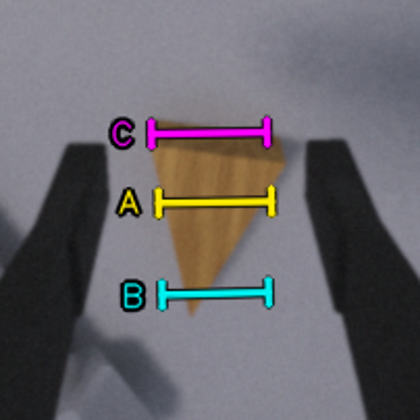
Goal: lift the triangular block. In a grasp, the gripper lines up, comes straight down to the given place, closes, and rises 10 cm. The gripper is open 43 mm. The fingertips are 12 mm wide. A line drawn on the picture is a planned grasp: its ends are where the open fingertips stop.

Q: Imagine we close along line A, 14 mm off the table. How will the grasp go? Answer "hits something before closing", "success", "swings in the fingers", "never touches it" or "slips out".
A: success
